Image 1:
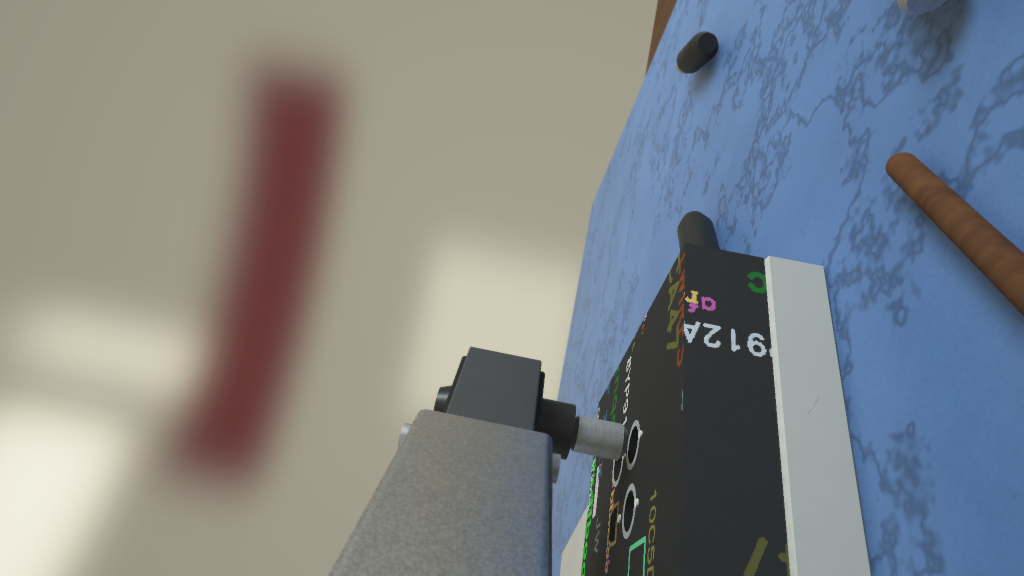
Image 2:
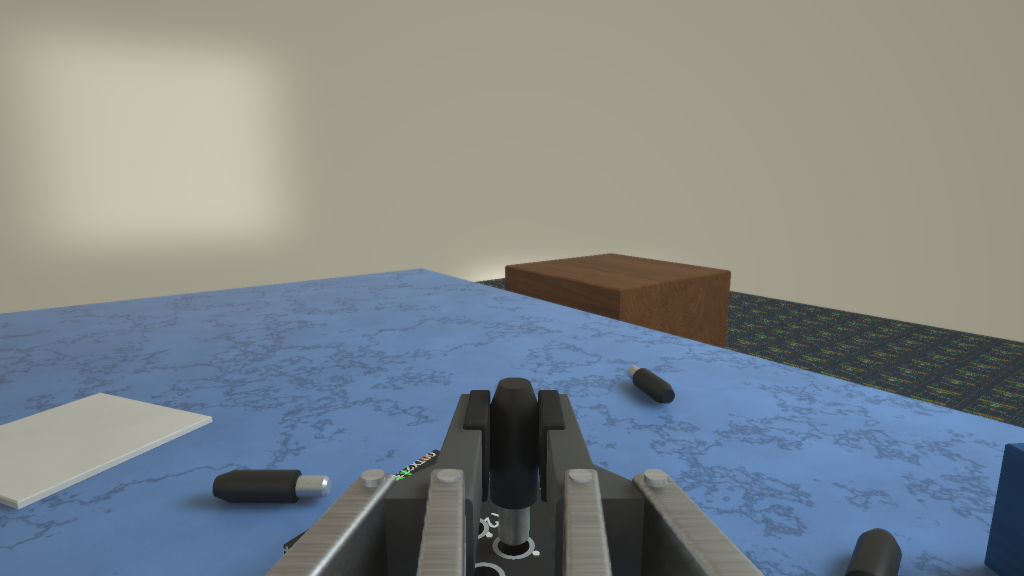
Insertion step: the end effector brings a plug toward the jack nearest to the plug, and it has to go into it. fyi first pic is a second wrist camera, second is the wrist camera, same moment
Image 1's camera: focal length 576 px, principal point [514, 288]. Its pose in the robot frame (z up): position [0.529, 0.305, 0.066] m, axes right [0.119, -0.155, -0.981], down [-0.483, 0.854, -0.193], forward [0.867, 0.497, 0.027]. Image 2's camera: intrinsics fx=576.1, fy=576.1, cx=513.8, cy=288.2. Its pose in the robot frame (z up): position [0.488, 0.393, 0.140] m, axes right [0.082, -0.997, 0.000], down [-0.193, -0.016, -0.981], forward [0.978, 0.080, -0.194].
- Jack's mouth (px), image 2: [513, 545]
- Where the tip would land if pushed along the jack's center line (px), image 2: [513, 545]
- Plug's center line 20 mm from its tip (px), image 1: [546, 427]
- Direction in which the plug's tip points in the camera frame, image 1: [0.98, 0.20, -0.02]
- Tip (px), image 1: [624, 443]

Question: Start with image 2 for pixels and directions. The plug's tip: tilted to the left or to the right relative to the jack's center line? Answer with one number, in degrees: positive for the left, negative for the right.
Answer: 0

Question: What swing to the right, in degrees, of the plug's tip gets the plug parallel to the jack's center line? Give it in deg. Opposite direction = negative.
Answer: 0

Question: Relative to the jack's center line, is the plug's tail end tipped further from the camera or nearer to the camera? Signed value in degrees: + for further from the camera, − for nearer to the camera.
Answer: 0
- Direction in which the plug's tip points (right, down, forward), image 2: [-0.01, 0.98, 0.20]
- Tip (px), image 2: [513, 539]
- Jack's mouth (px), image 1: [633, 444]
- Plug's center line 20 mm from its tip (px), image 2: [514, 476]
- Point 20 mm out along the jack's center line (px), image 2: [513, 483]

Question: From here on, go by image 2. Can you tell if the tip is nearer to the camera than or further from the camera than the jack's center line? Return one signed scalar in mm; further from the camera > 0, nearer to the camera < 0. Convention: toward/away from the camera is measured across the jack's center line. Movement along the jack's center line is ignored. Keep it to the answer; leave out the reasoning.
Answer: 0.0
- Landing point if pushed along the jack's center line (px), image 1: [633, 444]
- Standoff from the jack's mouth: 2.1 mm
